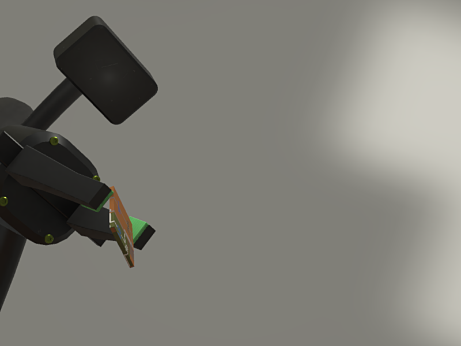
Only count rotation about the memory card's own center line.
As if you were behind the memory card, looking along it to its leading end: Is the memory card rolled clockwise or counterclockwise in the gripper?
Counterclockwise
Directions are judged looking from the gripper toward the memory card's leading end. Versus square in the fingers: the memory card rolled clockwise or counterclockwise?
Counterclockwise
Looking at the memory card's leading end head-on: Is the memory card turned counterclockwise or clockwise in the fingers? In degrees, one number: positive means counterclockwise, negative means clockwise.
-19
